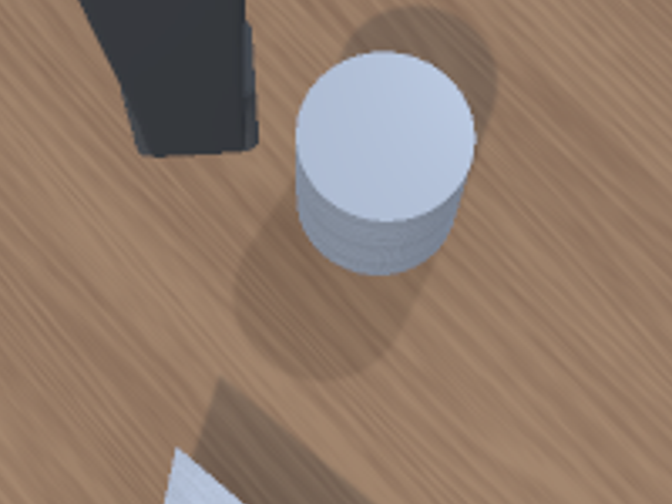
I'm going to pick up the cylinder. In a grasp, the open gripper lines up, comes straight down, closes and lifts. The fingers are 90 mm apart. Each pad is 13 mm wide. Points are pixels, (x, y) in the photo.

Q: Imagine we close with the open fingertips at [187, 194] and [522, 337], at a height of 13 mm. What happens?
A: A finger catches its edge, and pushes it aside.
